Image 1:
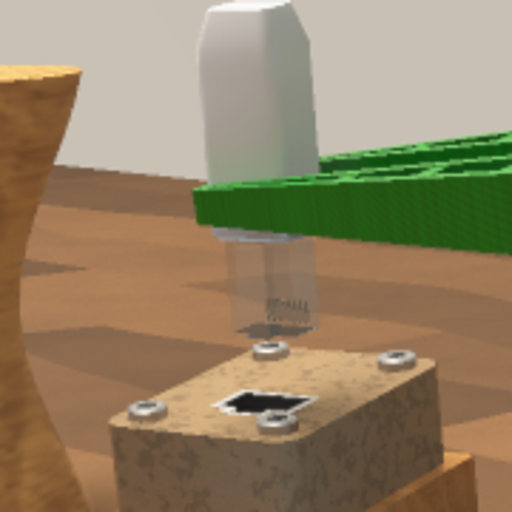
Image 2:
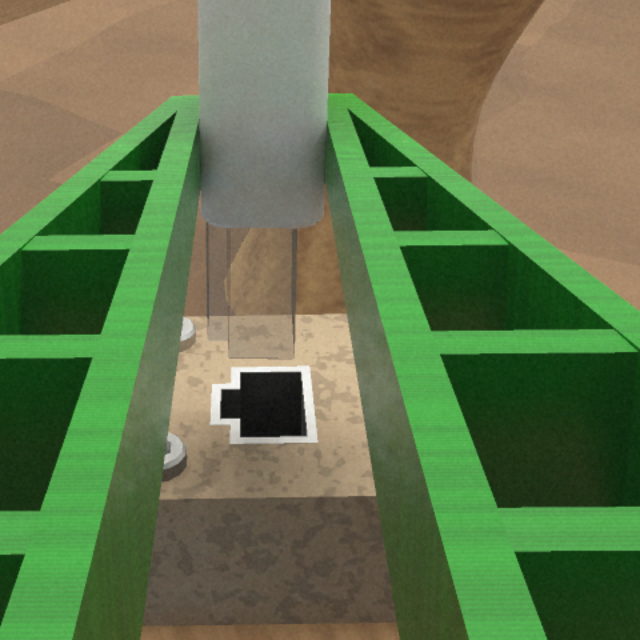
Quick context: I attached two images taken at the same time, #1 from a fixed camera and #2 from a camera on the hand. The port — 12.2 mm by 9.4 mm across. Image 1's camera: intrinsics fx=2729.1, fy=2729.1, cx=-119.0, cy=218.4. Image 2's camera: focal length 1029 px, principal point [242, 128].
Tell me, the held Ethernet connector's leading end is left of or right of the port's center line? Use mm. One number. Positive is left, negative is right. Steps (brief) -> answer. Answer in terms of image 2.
Tip at [261, 329], port at [272, 403]
Gap along the axis ≈ 12.1 mm
Pushed straight in, it lands at [262, 426]
Its miss has a component of 9.9 px left
Scale that way ≈ 9.07 px/mm
Offset = 9.9 / 9.07 = 1.1 mm
Final answer: +1.1
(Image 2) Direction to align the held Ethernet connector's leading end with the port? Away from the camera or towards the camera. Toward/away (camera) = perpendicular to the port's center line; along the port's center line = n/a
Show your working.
Image 2: tip at [261, 329], port at [272, 403]
Image 1: tip at [276, 330], port at [265, 402]
Let g be the gap along the axis, d the offset away from image 2's camera, and s the offset to the right in image 2
s ≈ -1.1 mm
In image 2 it looks 7.5 mm out along the axis: 0.82 g + 0.58 d = 7.5
In image 1 it looks 2.8 mm across the axis (right is positive): -0.82 d + 0.57 s = 2.8
Solving: g = 12.1 mm, d = -4.2 mm
Final answer: away
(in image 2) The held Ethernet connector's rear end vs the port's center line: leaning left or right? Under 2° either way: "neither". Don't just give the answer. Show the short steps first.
Tip at [261, 329]
30 mm back along its center line: [263, 52]
If it were straight, that would be at [256, 52]
The difference has a component of 6.3 px right
At about 10.62 px/mm, that's 6.3 / 10.62 = 0.6 mm
Its rear end leans asin(0.6 / 30) = 1° that way, so its tip points left
Final answer: neither
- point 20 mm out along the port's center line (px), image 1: [252, 276]
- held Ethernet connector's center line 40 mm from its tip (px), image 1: [254, 70]
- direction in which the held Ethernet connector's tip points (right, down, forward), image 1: [0.11, 0.98, 0.18]
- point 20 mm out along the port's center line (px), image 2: [270, 242]
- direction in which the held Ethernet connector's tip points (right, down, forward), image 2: [0.00, 0.94, 0.35]
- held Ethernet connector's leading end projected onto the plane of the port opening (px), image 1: [283, 406]
